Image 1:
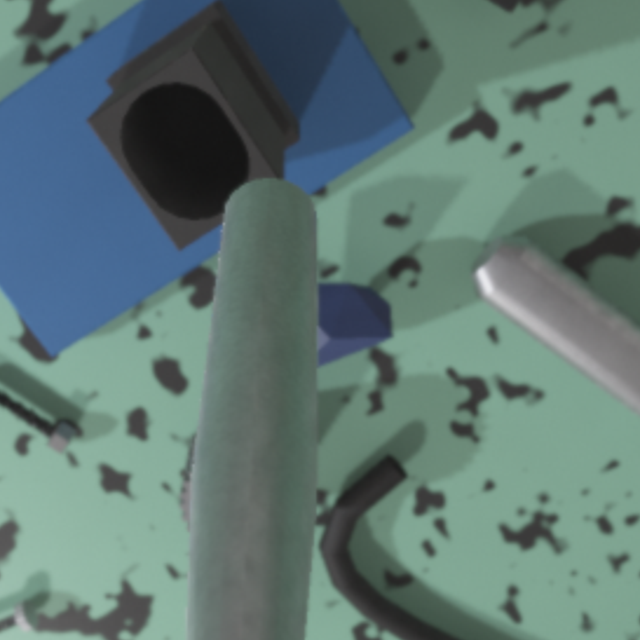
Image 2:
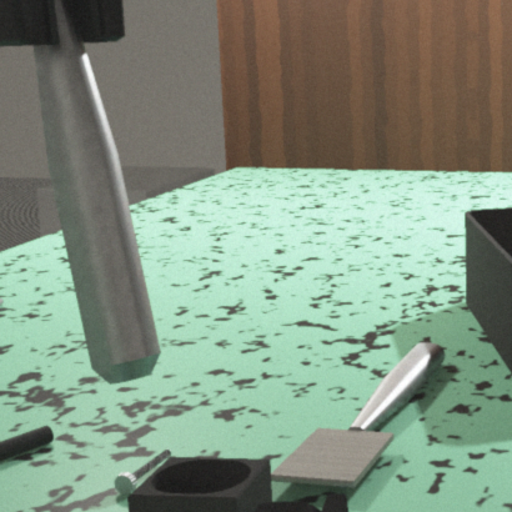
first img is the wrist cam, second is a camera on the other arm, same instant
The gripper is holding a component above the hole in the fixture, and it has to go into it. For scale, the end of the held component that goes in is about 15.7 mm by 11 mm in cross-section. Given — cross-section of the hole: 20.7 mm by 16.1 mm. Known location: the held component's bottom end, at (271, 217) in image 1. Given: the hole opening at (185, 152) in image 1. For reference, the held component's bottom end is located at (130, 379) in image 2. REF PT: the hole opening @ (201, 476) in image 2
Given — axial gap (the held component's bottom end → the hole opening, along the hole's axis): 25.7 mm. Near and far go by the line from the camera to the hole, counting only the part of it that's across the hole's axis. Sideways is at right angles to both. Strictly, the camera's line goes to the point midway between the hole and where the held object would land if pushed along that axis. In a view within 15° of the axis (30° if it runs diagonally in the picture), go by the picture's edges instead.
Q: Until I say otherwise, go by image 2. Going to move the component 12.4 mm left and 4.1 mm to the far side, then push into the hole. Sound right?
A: No. That move goes the wrong way. Tilt the component's rear end 7° right and 16° to the near side, pivoting on its leading end. Turn it 33° counterclockwise, as seen from its rear end. Shift the component 12.4 mm right and 4.1 mm to the far side. Then push it straight in.
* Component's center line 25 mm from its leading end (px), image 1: (263, 346)
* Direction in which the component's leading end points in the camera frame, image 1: [0.05, -0.63, 0.78]
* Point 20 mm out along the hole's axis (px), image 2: (196, 389)
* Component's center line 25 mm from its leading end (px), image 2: (105, 261)
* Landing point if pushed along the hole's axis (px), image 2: (139, 495)
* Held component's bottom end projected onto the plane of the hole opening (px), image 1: (273, 170)

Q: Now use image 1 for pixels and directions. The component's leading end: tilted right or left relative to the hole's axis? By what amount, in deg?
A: 1° right

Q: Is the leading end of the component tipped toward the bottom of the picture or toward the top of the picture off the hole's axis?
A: Up

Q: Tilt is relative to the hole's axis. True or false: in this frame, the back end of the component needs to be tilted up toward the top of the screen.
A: True

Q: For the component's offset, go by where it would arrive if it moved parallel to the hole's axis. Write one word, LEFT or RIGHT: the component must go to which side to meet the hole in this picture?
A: LEFT
